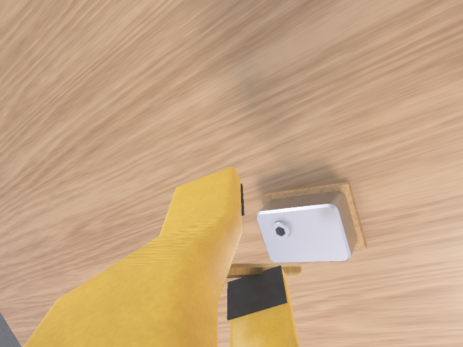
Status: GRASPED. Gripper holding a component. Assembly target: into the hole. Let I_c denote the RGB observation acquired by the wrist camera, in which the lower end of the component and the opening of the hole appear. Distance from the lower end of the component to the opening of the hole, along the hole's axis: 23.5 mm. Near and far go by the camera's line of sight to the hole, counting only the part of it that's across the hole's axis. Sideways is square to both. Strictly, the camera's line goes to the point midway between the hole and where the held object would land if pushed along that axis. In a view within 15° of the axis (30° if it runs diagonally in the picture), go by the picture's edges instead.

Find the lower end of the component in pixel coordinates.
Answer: (297, 268)
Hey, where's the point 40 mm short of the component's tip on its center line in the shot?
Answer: (236, 270)
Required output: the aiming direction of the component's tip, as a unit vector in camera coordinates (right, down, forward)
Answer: [0.67, 0.16, 0.72]
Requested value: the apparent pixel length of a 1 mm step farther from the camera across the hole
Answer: 1.6
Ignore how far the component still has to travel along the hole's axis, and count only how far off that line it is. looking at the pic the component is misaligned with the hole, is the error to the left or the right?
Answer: to the right
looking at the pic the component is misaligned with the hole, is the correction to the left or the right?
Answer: to the left
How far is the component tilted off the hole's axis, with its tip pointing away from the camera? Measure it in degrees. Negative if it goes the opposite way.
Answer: 18
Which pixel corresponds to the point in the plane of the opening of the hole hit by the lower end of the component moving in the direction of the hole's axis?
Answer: (313, 241)
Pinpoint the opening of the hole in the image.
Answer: (280, 231)
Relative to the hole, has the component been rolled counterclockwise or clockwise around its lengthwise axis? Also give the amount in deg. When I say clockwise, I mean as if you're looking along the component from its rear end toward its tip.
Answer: Can't tell exactly from this view: probably between 9° clockwise and 20° counterclockwise. I'd look again from closer, or from another side.
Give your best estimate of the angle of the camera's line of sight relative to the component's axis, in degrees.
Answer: 33°
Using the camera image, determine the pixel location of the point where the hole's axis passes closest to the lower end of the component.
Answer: (261, 256)
